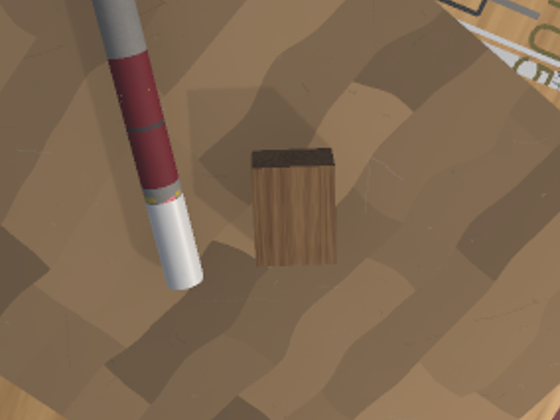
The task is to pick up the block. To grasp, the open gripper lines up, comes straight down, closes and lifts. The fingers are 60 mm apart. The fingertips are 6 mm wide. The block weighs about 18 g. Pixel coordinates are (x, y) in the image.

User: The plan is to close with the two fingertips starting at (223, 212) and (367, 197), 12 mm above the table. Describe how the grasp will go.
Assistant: It's held firmly, and lifts cleanly.
